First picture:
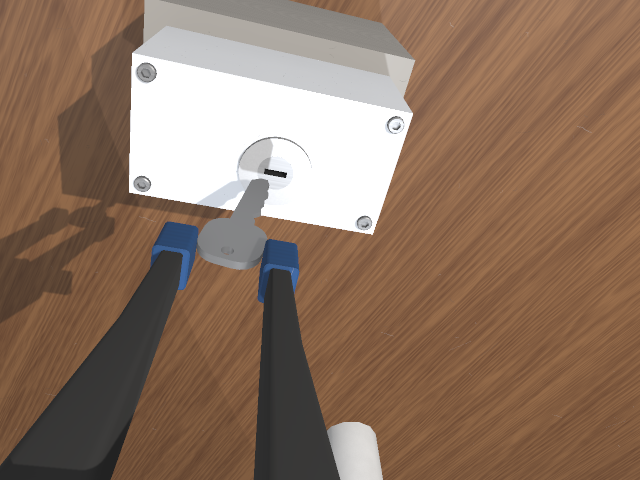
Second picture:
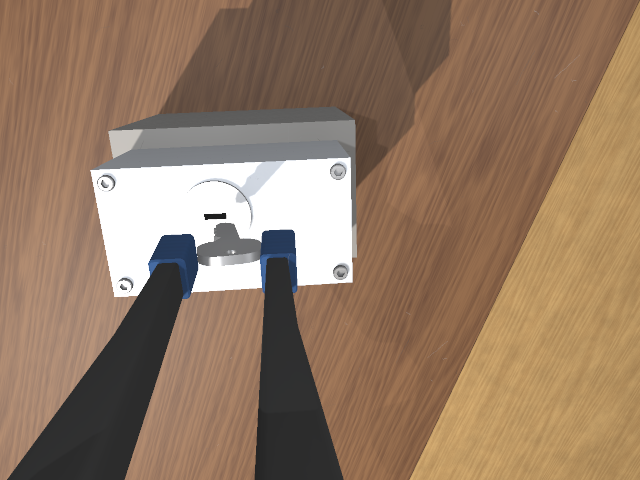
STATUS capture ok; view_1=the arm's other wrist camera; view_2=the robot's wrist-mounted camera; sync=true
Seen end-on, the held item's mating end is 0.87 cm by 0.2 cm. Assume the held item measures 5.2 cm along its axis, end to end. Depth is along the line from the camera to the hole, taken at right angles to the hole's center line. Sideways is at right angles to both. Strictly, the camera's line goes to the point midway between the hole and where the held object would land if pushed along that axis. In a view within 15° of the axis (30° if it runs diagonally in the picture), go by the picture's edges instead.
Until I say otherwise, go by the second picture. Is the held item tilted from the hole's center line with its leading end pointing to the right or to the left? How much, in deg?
7° left

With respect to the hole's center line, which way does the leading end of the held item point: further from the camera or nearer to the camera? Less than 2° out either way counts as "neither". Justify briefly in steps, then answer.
Leading end at (222, 225)
50 mm back along its center line: (232, 258)
If it were straight, that would be at (203, 274)
The difference has a component of 23.7 px nearer to the camera
At about 3.06 px/mm, that's 23.7 / 3.06 = 7.7 mm
Its rear end leans asin(7.7 / 50) = 9° that way, so its leading end points further from the camera
So: further
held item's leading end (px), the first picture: (264, 181)
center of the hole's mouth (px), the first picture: (275, 173)
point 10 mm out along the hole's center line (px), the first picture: (274, 184)
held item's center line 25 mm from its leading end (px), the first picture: (246, 215)
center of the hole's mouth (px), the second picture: (215, 216)
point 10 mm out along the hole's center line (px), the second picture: (212, 223)
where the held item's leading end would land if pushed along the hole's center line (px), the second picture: (225, 217)
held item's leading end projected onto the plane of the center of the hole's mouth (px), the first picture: (265, 169)

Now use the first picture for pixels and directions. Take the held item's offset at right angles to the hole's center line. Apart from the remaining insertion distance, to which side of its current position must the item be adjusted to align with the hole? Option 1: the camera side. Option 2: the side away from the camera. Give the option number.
2

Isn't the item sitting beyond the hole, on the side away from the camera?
No
